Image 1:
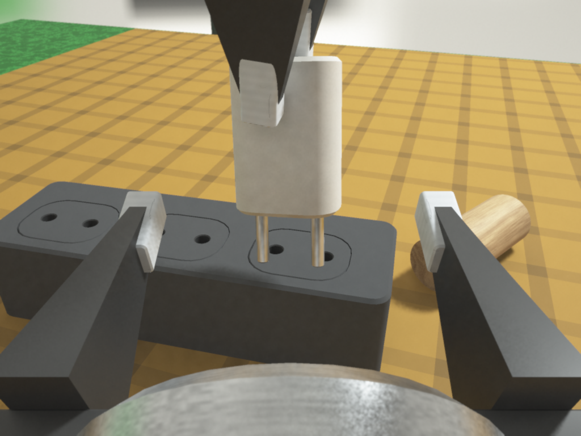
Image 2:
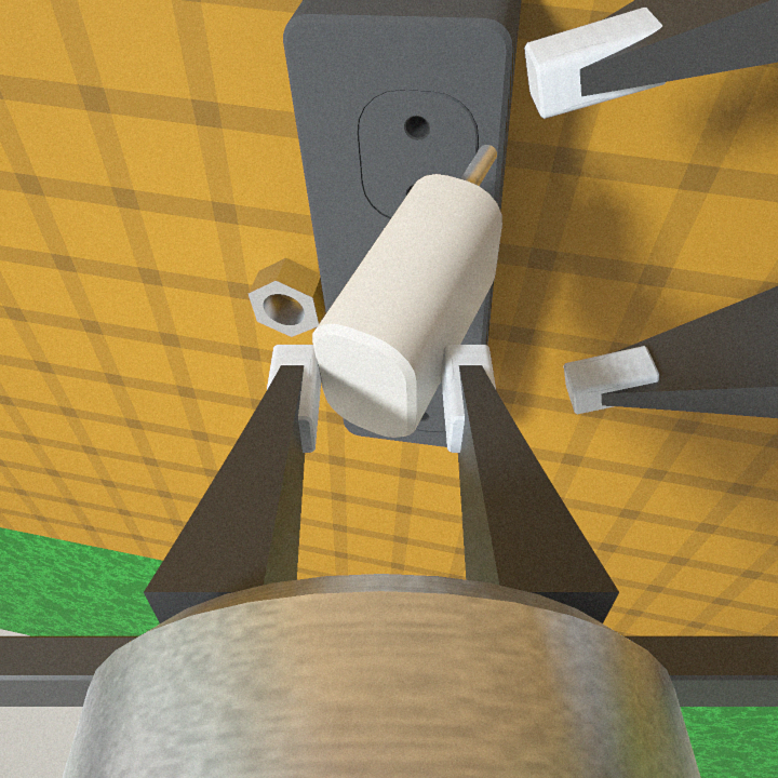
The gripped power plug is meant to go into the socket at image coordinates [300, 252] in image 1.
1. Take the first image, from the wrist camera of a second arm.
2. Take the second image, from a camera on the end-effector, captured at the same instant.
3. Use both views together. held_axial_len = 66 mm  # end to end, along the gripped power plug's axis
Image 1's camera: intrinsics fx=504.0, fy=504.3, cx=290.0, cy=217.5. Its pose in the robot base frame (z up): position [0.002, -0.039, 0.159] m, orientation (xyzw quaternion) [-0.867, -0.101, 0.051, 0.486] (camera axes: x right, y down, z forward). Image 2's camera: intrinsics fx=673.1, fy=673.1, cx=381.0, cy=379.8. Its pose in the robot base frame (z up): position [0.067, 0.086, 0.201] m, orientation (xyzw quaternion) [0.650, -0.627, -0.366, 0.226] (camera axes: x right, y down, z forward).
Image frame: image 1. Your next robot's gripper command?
Swing the gripped power plug's rear end 16° to the near side, pivoting on its tip. Turn it 3° counterclockwise, as seen from its rear end. Move the gripped power plug 3.5 mm right and 17.7 mm to the far side. Then push it straight in.
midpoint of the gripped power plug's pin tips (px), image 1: [290, 263]
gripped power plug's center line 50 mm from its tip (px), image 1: [286, 111]
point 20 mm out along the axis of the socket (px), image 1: [301, 206]
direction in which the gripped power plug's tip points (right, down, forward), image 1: [0.02, 0.96, 0.26]
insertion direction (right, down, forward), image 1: [-0.01, 0.85, 0.52]
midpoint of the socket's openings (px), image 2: [417, 162]
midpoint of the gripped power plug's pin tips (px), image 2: [485, 184]
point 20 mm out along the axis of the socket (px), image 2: [404, 209]
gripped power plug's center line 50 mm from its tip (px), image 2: [397, 332]
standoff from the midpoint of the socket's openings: 8.1 mm
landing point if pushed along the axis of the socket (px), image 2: [488, 166]
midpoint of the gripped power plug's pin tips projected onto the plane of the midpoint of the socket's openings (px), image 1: [289, 282]

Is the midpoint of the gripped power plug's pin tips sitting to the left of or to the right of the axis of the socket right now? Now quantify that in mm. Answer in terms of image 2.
right, 17.7 mm

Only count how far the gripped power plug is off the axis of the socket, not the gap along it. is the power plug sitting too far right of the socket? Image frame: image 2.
yes
